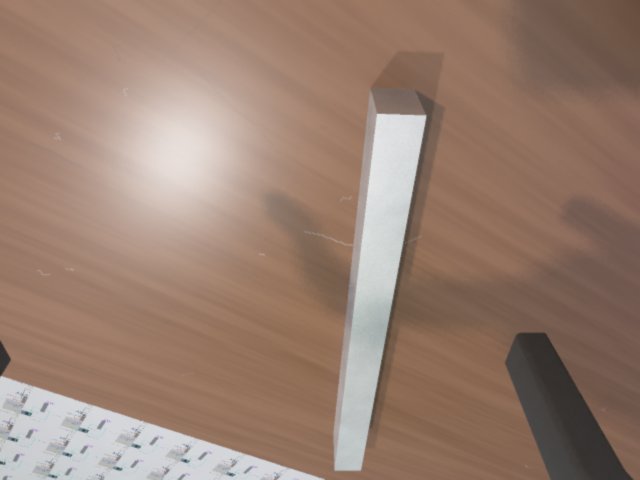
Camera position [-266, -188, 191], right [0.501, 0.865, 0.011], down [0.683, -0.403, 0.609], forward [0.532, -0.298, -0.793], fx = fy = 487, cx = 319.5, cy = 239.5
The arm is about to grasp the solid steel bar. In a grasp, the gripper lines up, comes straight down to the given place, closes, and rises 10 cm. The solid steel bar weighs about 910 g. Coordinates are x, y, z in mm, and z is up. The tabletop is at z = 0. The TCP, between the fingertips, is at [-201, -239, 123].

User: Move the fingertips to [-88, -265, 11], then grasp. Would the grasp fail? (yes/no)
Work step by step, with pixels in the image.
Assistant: Open fingertips: [257, 319] and [458, 321]
Their height above the table: 11 mm
Way in: clear.
The fingers overlap it by 15 mm from their tips.
Width at the pads: 17 mm
Once gripped, the pads press on it head-on.
Weight: about 910 g
Center of mass: [364, 327], 3 mm horizontally from the middle of where it's gripped
The pads can hold that.
Answer: no
